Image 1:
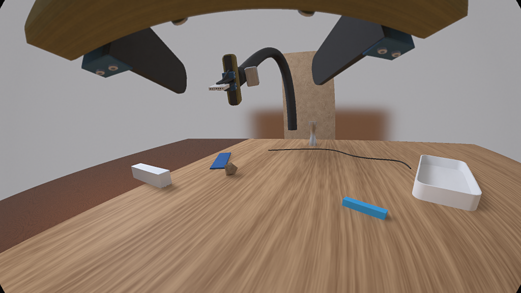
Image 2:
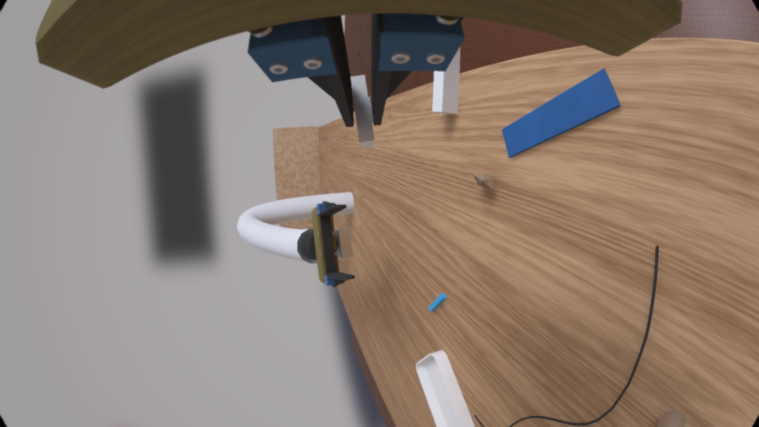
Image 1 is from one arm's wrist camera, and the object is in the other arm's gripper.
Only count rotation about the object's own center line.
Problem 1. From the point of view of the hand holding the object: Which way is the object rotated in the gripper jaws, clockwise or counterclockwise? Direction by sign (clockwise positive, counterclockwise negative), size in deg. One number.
-5
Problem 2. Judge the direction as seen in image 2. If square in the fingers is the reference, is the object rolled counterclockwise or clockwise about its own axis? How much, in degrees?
counterclockwise, 5°
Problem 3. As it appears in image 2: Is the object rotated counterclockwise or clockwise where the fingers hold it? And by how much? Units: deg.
counterclockwise, 5°
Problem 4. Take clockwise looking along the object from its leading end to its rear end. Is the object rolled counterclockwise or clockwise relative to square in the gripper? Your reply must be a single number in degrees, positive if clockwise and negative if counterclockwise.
5
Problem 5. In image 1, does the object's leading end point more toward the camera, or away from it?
toward
